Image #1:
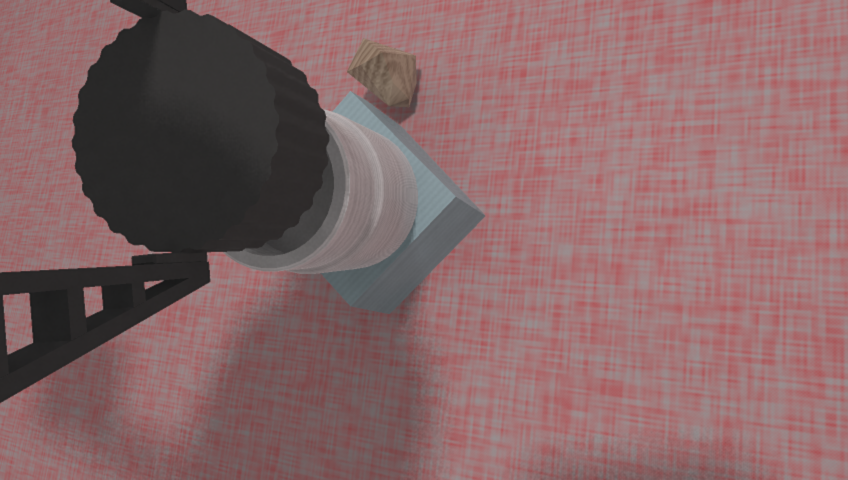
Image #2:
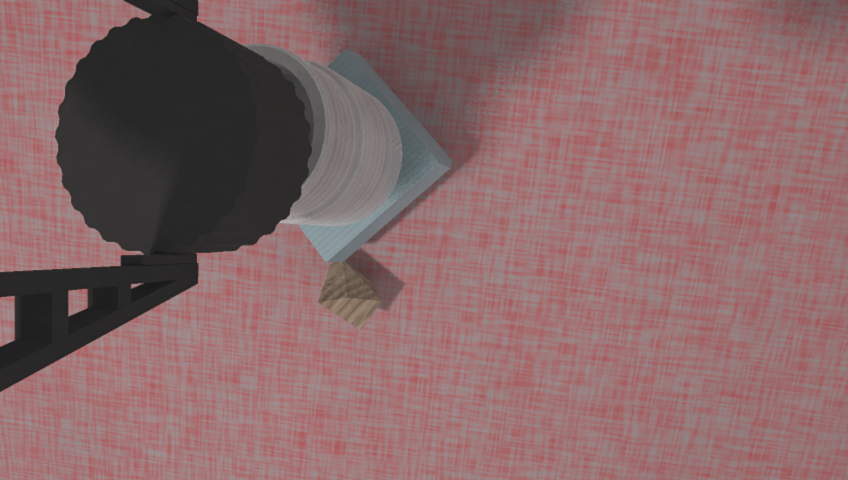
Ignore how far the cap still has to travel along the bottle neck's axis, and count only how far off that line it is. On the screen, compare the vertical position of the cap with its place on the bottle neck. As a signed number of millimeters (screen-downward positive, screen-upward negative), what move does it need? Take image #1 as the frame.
+7.6 mm
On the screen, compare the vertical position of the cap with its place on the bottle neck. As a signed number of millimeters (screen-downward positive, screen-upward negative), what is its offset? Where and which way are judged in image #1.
-7.6 mm
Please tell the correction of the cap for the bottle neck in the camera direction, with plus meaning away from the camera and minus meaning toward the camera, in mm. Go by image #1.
-2.7 mm
